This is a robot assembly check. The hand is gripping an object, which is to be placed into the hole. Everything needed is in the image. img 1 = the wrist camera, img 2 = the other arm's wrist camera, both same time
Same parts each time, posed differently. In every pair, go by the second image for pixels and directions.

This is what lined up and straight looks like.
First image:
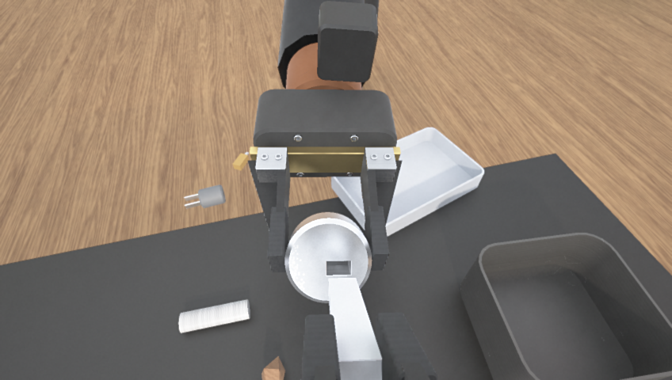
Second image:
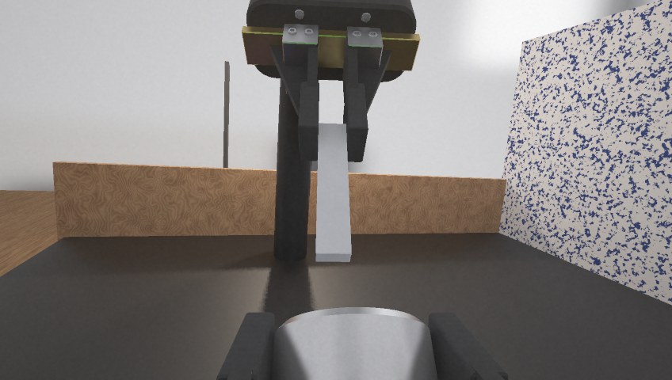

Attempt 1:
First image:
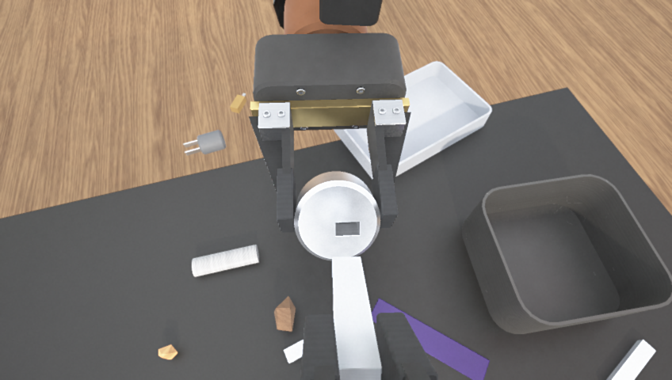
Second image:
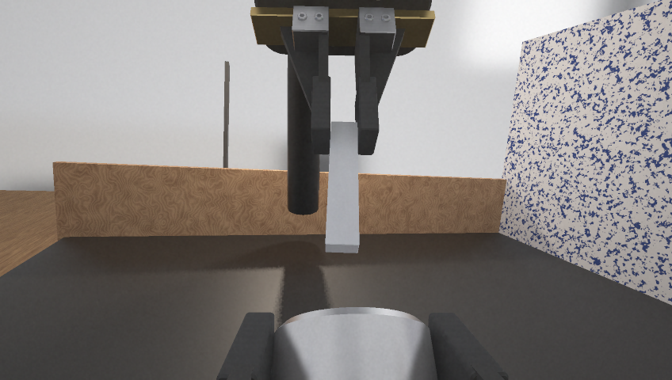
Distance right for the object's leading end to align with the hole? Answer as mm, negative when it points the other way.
-3.1
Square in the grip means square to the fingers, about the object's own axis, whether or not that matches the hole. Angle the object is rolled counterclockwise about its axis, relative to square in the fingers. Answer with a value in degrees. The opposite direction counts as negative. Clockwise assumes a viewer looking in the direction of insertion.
0
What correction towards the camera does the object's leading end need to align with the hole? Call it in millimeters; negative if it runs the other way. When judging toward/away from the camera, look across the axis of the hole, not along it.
+4.1
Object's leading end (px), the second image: (341, 248)
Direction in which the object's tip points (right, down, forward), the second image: [-0.03, 0.81, -0.58]
